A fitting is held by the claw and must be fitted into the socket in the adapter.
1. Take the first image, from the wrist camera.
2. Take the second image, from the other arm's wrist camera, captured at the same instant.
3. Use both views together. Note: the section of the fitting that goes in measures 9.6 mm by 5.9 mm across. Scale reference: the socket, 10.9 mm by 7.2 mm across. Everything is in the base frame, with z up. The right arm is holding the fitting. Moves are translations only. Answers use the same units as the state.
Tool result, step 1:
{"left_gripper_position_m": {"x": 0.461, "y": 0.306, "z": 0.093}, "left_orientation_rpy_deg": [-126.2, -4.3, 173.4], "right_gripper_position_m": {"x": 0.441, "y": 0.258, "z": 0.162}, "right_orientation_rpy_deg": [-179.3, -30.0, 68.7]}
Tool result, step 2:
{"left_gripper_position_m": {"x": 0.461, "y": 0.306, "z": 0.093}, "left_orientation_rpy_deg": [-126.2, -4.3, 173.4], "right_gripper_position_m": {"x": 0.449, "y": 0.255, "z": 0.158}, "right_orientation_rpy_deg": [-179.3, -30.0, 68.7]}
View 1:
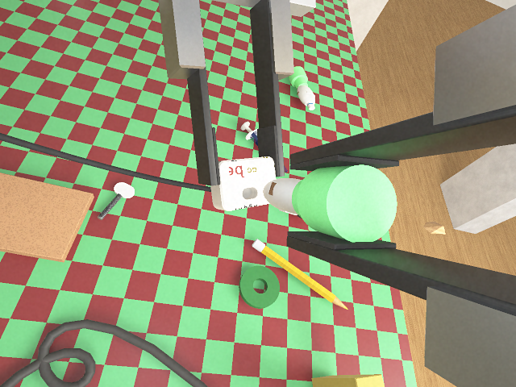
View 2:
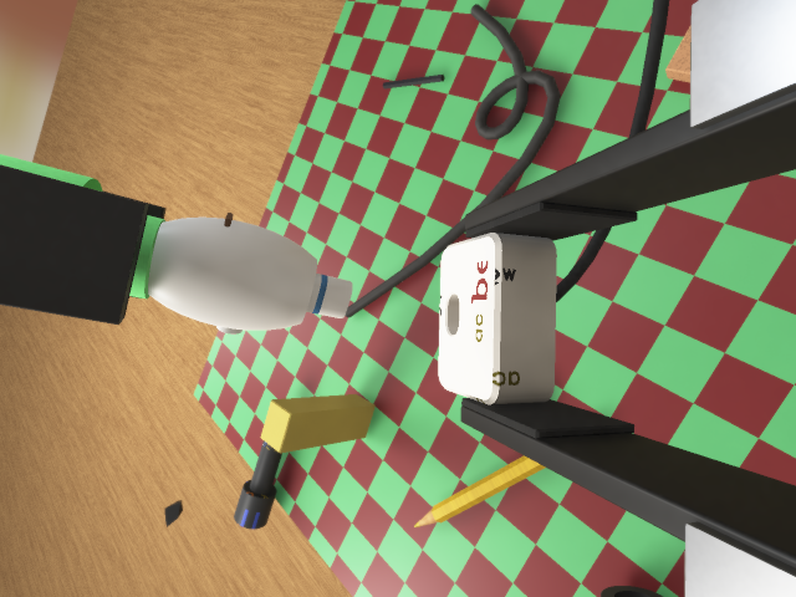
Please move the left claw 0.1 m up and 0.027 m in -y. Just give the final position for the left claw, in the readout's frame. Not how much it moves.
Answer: {"x": 0.461, "y": 0.279, "z": 0.193}
